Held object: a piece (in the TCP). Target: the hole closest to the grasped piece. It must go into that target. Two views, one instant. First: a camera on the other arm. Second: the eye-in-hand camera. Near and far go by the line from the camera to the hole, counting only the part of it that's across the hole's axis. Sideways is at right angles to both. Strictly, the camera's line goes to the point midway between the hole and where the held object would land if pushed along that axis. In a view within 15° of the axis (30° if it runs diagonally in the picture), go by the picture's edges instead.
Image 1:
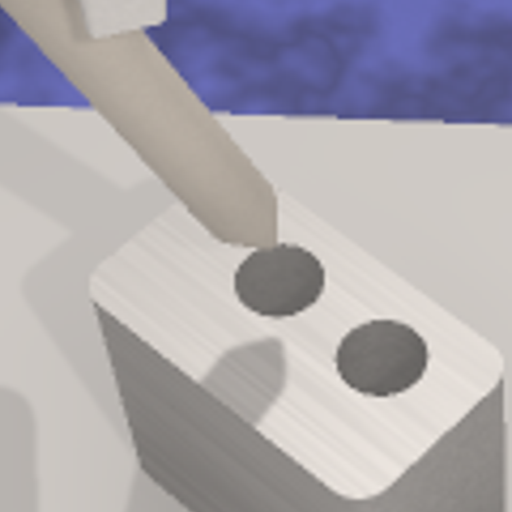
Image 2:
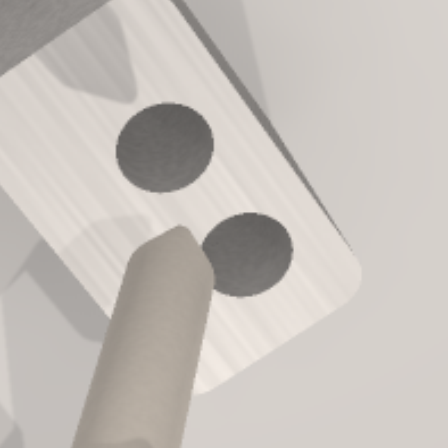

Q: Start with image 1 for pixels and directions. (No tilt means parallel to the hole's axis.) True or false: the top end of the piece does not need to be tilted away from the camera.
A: False
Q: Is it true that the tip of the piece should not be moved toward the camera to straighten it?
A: No
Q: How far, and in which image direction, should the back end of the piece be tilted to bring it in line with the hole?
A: 19° to the right
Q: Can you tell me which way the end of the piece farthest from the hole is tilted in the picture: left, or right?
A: Left
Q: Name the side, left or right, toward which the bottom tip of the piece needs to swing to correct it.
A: left
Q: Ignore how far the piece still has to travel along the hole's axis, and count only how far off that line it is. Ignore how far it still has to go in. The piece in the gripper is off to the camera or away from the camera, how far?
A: To the camera, 4.2 mm.
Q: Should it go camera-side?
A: No.
